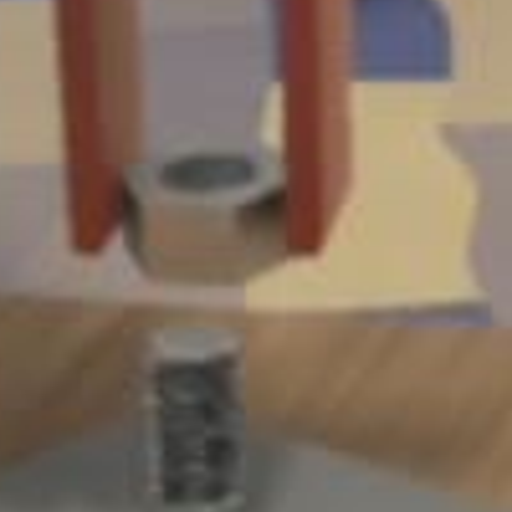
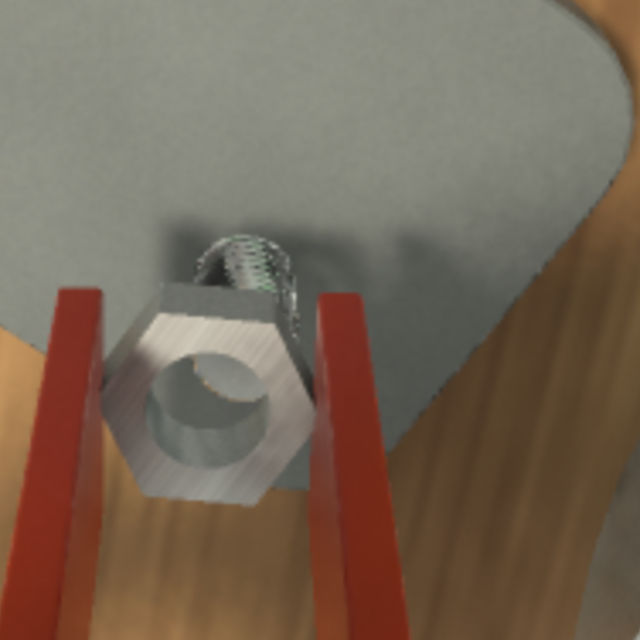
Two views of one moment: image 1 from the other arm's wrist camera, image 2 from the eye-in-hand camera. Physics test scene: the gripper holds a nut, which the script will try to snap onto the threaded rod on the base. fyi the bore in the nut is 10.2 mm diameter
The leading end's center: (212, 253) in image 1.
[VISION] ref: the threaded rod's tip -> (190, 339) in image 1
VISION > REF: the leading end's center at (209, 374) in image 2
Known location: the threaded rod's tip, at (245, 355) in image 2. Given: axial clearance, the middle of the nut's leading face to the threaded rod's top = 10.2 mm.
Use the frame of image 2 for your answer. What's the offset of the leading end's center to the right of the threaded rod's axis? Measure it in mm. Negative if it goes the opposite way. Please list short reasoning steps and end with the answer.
Leading end at (209, 374), threaded rod at (245, 355)
Gap along the axis ≈ 10.2 mm
Pushed straight on, it lands at (210, 325)
Its miss has a component of 35.3 px to the left
Scale that way ≈ 11.12 px/mm
Offset = 35.3 / 11.12 = 3.2 mm
So: -3.2

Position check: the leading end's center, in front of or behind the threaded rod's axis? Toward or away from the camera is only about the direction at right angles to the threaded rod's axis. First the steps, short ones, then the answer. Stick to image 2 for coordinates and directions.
Image 2: leading end at (209, 374), threaded rod at (245, 355)
Image 1: leading end at (212, 253), threaded rod at (190, 339)
Let g be the gap along the axis, d the offset away from image 2's camera, and s the offset to the right in image 2
s ≈ -3.2 mm
In image 2 it looks 1.6 mm out along the axis: 0.42 g + 0.91 d + 0.02 s = 1.6
In image 1 it looks 8.3 mm out along the axis: 0.94 g + 0.35 d + 0.06 s = 8.3
Solving: g = 10.1 mm, d = -2.8 mm
So: In front
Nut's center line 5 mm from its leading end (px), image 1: (210, 206)
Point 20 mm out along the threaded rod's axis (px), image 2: (247, 458)
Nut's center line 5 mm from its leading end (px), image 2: (208, 395)
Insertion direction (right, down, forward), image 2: [0.00, -0.41, 0.91]
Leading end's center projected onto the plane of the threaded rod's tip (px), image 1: (216, 349)
